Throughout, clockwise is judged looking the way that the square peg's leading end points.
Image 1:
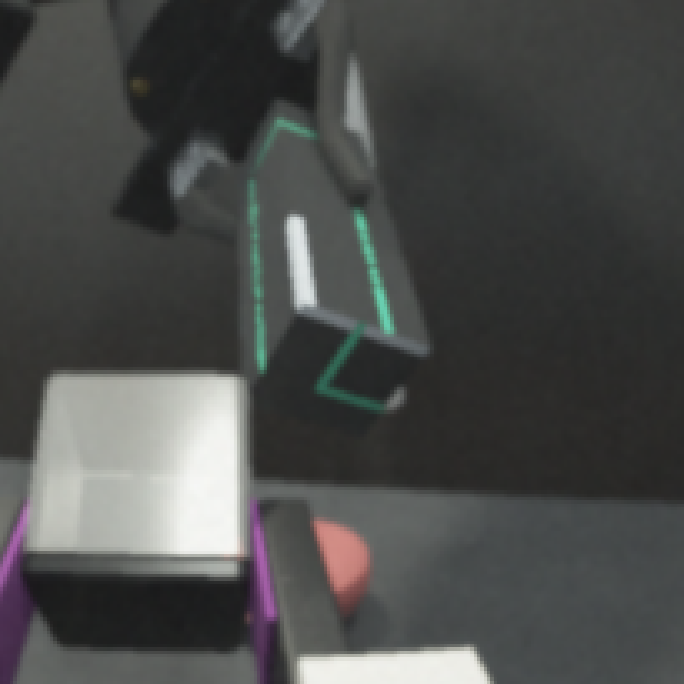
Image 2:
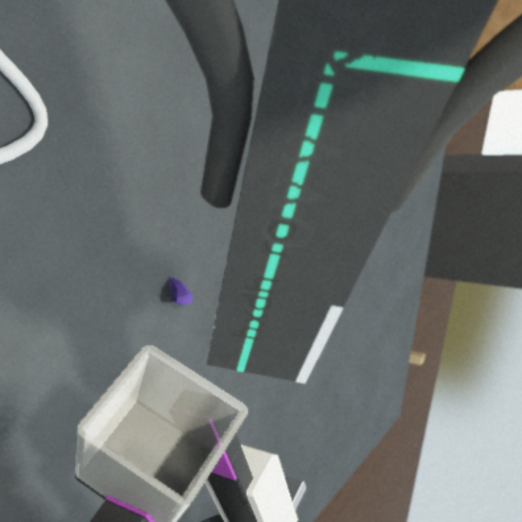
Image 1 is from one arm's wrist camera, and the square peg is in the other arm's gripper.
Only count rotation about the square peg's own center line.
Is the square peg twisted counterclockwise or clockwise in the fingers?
clockwise
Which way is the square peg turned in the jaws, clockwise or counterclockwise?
clockwise
